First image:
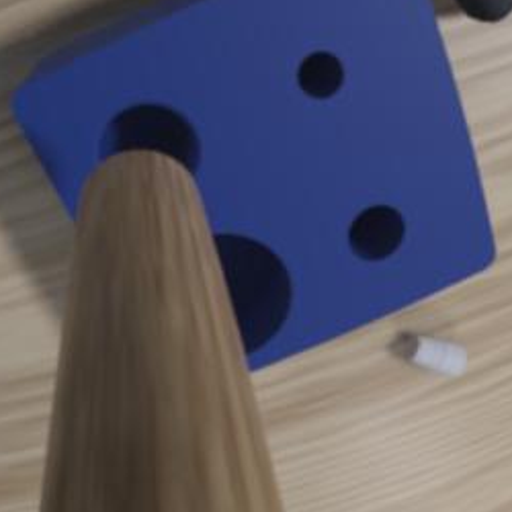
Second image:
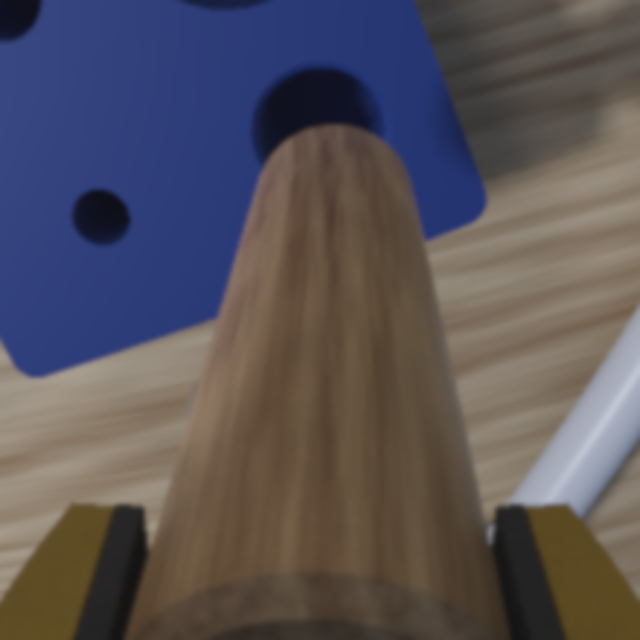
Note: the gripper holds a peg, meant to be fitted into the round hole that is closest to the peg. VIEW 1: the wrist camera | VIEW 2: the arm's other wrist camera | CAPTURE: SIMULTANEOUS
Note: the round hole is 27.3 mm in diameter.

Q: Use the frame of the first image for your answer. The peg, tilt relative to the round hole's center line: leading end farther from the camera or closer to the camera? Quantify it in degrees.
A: closer, 0.6°
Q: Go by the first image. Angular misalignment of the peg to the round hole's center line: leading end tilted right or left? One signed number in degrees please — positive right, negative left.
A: -1.1
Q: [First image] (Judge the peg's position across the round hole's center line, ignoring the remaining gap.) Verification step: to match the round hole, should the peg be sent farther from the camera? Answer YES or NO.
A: YES
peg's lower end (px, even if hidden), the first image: [139, 204]
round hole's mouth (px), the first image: [146, 153]
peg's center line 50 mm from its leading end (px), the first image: [148, 333]
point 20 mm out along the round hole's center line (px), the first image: [148, 178]
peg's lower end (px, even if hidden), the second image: [335, 197]
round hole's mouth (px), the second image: [321, 131]
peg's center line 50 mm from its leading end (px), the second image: [330, 322]
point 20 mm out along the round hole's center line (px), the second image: [320, 157]
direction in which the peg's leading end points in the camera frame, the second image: [0.03, -0.22, 0.97]
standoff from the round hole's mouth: 40 mm
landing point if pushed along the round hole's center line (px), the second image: [333, 137]
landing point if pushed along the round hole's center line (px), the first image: [137, 148]
